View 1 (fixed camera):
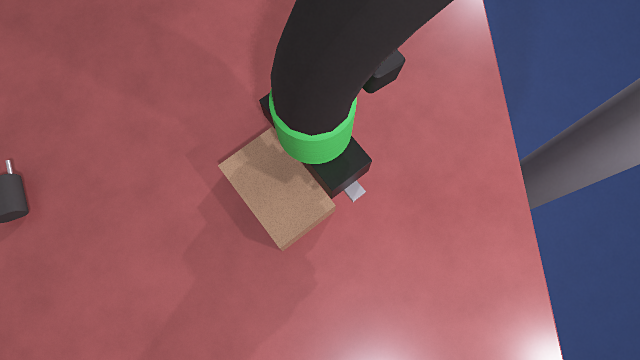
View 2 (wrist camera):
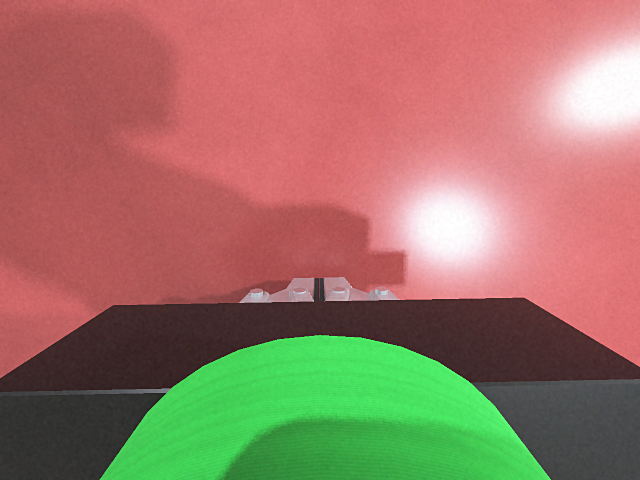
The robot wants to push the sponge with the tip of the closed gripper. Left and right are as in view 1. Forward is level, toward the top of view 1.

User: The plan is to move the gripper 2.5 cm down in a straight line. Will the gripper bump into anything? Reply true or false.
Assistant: true
